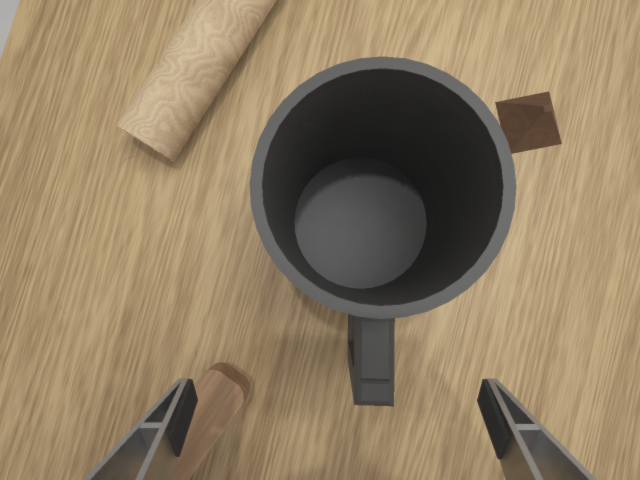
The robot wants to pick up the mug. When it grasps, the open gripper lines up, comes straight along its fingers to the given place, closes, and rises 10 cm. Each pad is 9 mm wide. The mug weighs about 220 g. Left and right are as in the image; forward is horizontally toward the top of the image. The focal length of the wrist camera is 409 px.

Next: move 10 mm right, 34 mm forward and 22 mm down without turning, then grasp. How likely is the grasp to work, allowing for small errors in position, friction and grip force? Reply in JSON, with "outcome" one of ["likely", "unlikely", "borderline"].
{"outcome": "likely"}

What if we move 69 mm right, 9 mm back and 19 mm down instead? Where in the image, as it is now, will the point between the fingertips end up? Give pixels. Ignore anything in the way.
(545, 401)

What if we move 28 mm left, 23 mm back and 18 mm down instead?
(252, 443)

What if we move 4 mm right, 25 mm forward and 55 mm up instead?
(364, 329)
